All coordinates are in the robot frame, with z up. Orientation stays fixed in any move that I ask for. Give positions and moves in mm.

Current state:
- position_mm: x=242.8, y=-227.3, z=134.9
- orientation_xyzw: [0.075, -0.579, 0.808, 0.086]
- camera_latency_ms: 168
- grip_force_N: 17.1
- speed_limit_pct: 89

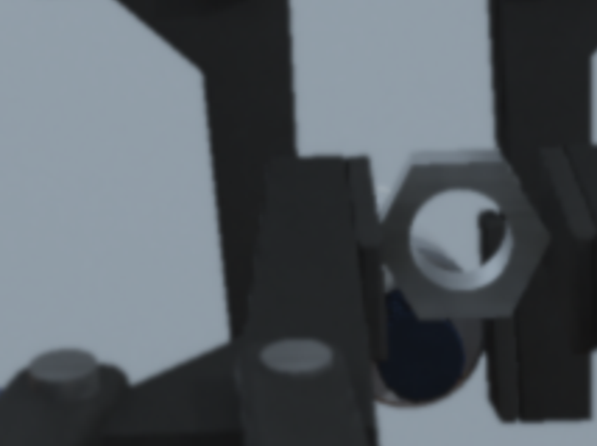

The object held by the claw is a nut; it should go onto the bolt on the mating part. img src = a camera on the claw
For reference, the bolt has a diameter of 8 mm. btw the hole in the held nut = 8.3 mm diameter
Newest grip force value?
17.1 N
